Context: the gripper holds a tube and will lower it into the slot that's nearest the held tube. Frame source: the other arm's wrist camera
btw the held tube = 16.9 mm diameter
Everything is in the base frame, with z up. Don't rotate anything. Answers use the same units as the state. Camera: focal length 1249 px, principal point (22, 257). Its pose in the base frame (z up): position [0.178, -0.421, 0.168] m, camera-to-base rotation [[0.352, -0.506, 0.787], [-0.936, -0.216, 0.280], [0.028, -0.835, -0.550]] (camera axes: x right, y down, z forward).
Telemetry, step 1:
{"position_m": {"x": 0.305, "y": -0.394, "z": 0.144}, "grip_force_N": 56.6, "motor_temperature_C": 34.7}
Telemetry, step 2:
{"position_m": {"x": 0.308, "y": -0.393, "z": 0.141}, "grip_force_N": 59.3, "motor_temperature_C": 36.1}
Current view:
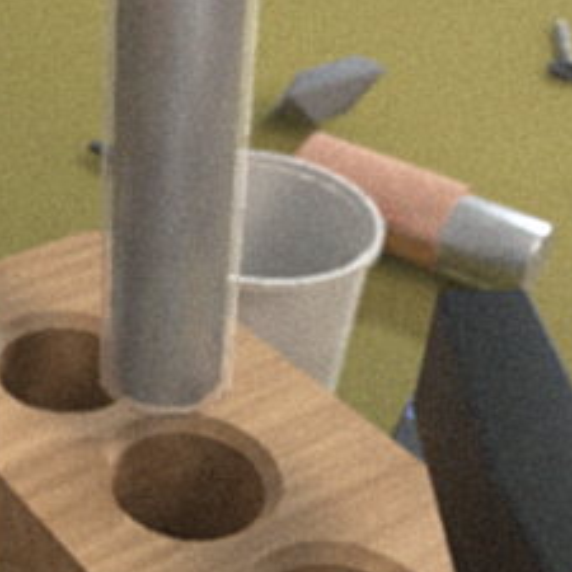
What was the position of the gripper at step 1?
{"x": 0.305, "y": -0.394, "z": 0.144}
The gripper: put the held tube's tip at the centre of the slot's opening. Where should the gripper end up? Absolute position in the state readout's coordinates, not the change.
{"x": 0.302, "y": -0.399, "z": 0.133}
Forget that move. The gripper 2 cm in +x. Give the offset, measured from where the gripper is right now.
{"x": 0.020, "y": 0.000, "z": 0.000}
